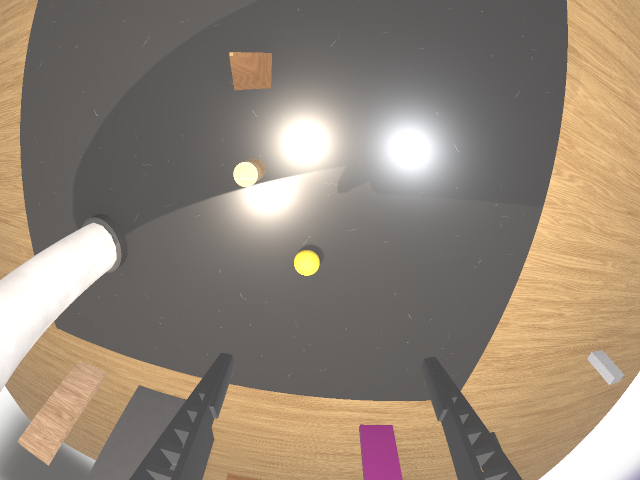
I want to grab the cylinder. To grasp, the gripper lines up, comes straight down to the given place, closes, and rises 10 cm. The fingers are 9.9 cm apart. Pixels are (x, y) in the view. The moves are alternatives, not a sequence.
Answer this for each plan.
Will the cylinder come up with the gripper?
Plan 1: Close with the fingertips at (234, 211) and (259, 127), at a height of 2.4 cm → Yes
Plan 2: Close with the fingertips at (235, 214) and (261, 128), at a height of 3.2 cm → Yes
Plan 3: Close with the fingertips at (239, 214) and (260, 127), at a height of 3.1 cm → Yes
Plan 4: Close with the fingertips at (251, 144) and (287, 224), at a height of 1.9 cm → No
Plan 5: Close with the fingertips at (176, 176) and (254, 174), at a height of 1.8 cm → No
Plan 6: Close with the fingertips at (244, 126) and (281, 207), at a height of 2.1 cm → No
